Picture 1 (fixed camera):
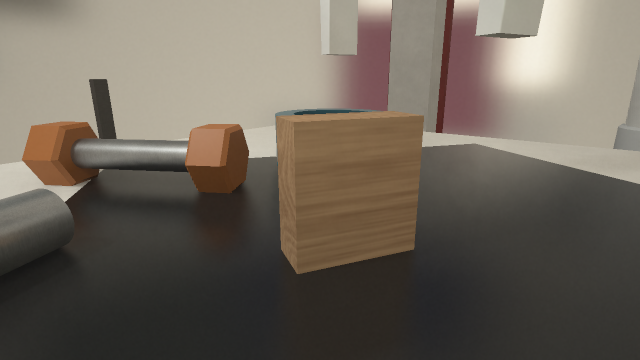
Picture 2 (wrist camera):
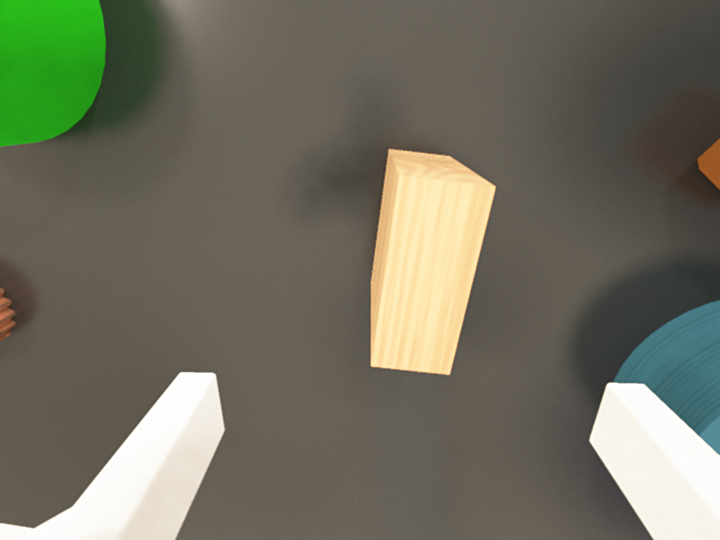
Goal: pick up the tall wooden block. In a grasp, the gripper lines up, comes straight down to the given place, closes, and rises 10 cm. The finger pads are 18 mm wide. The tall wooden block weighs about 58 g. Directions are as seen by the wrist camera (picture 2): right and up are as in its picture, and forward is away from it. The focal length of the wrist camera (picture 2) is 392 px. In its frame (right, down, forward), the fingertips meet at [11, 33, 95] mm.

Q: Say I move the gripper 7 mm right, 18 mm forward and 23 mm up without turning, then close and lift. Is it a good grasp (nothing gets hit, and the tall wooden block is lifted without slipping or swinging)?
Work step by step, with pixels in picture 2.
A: Open fingertips: [265, 302] and [584, 309]
Their height above the table: 67 mm
Way in: clear.
Between the pads: nothing. They close 3 mm short of it.
Answer: No.
